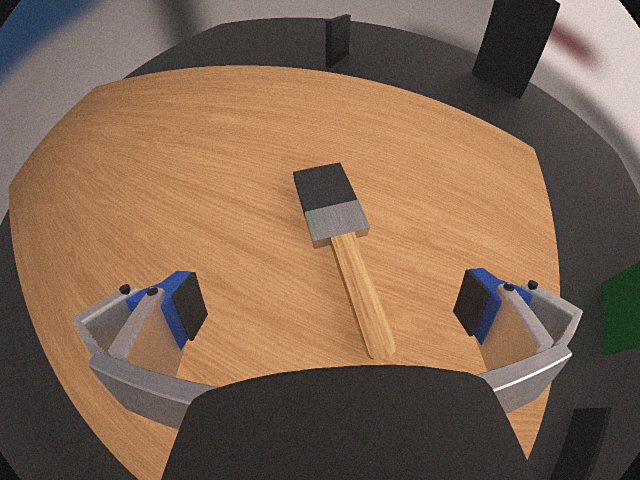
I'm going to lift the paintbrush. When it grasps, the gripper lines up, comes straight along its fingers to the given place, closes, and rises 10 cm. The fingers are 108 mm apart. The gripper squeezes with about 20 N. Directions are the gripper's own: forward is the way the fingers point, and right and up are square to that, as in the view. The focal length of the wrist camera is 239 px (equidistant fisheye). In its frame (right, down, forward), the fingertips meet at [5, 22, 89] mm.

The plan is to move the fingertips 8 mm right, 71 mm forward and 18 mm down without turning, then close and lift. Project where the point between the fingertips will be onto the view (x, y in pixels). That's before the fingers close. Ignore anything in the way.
[339, 257]

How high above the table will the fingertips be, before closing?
13 mm

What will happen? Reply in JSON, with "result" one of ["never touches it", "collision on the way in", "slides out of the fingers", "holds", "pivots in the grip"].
{"result": "holds"}
